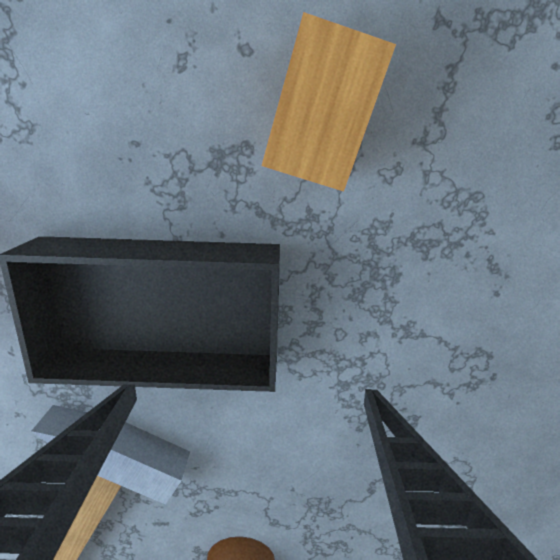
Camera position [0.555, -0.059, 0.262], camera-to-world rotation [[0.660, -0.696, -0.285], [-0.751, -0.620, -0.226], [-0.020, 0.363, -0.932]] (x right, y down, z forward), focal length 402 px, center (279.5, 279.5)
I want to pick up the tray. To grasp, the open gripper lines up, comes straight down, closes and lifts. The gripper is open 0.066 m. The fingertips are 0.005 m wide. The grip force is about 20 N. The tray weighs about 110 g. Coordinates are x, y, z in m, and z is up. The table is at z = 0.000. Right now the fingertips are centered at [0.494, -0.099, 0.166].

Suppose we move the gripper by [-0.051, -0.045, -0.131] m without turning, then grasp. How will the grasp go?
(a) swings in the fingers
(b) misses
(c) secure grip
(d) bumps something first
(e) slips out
c
